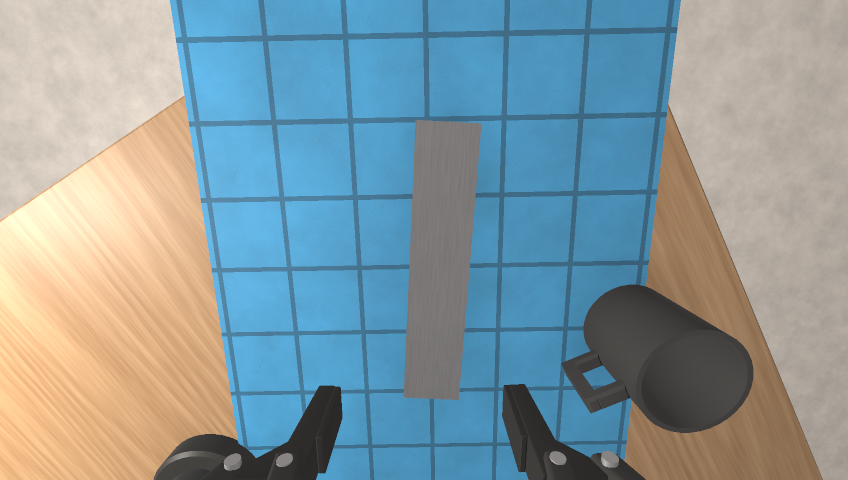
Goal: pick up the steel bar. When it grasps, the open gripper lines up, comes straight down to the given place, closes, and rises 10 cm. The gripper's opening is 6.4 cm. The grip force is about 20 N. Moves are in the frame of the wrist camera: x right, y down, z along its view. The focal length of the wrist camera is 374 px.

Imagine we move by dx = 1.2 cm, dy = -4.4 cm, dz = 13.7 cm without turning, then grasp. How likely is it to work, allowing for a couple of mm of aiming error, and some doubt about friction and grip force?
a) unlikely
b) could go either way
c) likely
b

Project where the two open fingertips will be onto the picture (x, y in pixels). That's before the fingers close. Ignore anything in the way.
(397, 266) and (480, 266)
